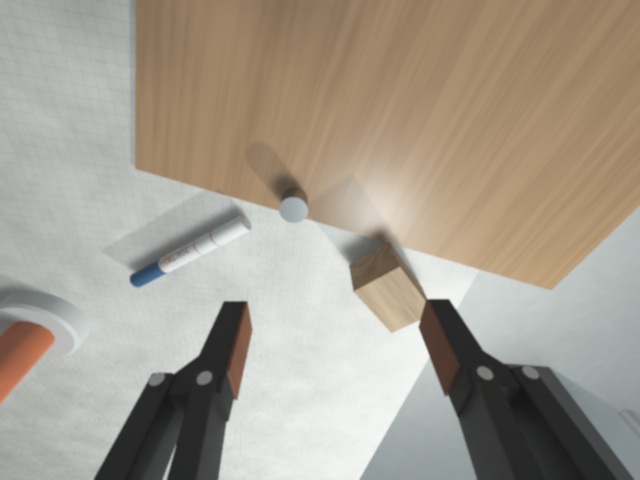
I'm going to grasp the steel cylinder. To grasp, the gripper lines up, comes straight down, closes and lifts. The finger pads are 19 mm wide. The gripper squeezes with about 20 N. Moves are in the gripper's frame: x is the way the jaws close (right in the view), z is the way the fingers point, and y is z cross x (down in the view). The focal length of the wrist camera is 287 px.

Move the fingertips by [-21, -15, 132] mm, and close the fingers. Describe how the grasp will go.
The fingers miss it, and close on air.

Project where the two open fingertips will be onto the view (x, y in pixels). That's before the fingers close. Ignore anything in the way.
[251, 178] and [347, 178]

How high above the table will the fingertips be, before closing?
17 mm
